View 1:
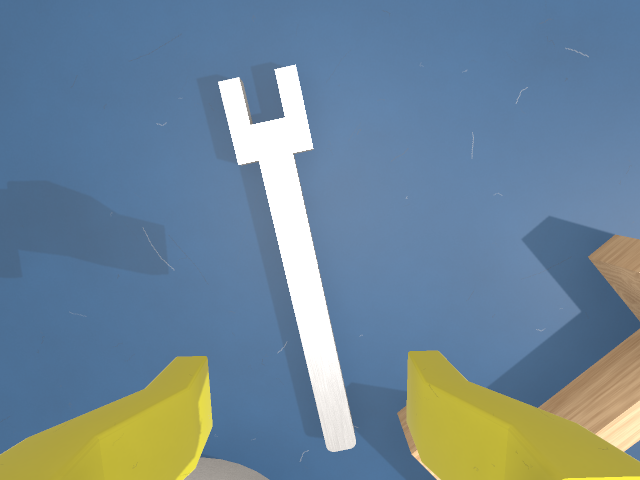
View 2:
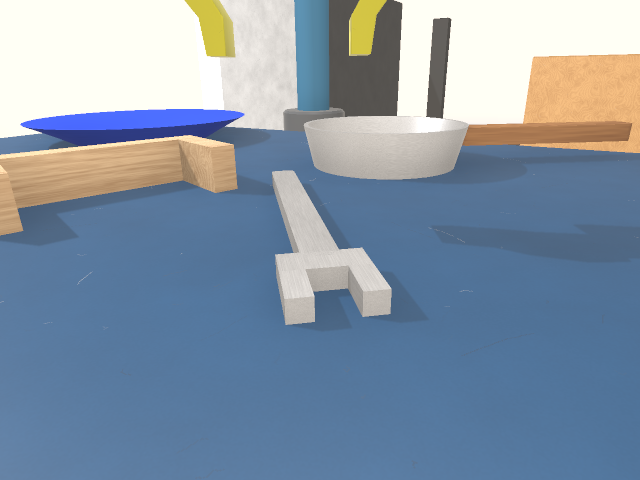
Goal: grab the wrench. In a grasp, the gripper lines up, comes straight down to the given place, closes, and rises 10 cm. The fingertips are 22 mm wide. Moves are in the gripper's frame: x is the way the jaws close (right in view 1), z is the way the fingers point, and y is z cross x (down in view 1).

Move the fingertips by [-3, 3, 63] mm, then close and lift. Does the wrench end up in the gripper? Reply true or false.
false
